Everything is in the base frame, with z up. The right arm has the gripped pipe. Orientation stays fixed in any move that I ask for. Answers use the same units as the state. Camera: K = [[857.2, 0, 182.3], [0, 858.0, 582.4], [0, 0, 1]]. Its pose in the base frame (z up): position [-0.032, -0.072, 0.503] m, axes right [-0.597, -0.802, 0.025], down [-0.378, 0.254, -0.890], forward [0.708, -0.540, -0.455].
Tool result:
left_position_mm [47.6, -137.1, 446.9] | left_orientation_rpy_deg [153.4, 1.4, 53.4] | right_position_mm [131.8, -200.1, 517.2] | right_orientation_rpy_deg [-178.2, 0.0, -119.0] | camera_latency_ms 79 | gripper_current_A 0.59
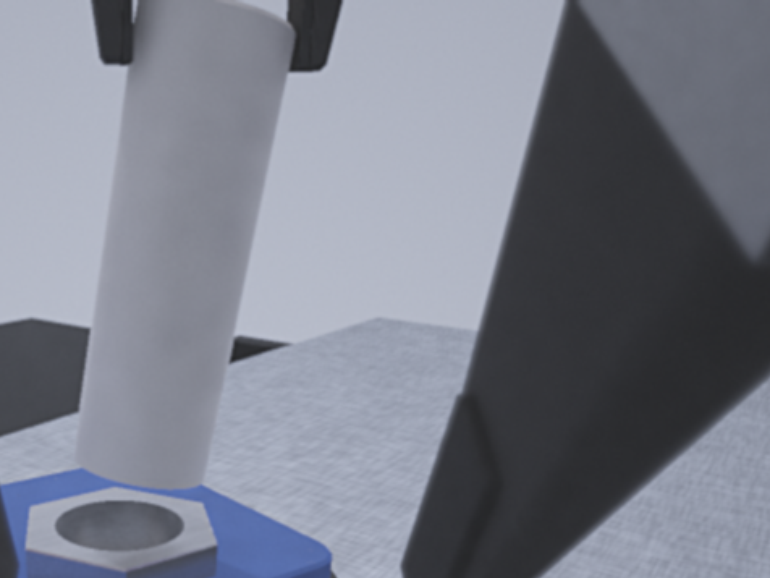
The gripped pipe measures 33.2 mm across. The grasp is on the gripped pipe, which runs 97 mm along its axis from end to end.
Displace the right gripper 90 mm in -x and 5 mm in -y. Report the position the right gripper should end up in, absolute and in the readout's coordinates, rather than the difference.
[41.8, -205.1, 517.2]
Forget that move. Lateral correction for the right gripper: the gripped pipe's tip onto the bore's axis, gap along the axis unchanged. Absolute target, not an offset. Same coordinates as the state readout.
[134.9, -196.1, 517.2]
